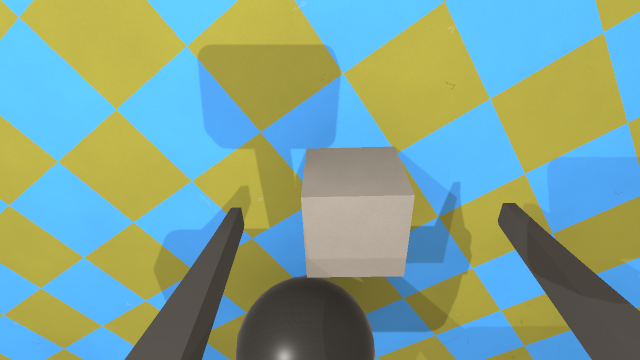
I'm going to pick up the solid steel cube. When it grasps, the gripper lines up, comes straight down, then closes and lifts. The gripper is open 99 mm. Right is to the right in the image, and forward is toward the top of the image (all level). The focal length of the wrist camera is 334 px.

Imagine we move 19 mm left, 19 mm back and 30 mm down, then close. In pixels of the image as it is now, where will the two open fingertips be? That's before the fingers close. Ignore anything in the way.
(222, 209) and (423, 206)

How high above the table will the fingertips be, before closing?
9 mm

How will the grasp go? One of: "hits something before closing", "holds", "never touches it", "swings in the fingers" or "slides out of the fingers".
holds

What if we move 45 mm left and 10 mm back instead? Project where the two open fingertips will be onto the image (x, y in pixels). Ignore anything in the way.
(134, 234) and (378, 230)

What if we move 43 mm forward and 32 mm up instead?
(193, 152) and (613, 143)

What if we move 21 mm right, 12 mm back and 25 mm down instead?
(301, 204) and (515, 200)

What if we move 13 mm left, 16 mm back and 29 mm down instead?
(232, 206) and (436, 203)

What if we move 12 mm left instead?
(213, 215) and (469, 211)

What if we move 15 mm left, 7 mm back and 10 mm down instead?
(213, 213) and (448, 209)

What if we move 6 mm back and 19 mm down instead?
(253, 202) and (477, 198)
